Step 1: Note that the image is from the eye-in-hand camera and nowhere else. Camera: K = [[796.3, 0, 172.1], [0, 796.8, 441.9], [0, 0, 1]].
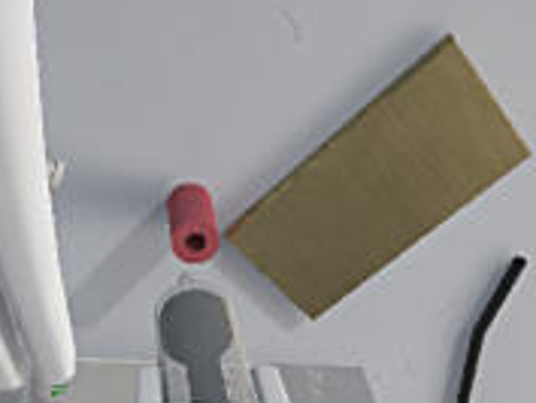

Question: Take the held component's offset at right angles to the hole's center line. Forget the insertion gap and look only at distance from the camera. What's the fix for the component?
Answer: Move it toward the camera.

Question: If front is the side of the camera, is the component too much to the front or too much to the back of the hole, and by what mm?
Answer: Too much to the back, 2.3 mm.

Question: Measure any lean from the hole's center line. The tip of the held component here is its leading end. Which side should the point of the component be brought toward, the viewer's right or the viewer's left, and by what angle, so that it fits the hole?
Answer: The viewer's right, 1.7°

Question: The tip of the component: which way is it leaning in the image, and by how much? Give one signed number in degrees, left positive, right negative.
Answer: 1.7°

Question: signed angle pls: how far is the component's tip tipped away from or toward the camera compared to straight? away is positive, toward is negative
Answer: +4.4°

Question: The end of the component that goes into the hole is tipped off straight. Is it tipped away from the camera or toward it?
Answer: away

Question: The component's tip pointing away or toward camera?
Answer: away

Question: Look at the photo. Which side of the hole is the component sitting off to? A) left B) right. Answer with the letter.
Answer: A

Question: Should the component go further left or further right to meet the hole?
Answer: right

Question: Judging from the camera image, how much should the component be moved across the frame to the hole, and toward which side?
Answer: 3.8 mm toward the right
